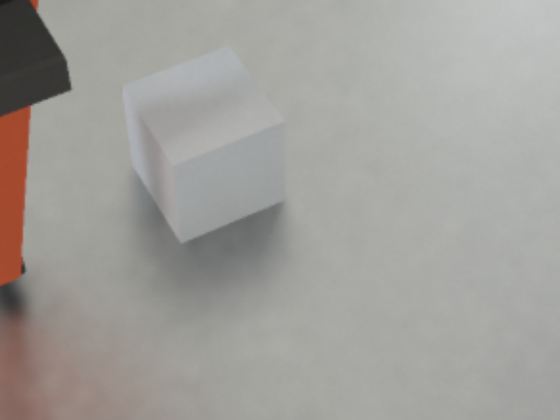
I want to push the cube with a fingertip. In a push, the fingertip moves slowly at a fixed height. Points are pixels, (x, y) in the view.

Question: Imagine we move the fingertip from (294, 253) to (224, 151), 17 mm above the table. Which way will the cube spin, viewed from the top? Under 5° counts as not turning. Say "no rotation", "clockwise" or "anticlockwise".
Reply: no rotation
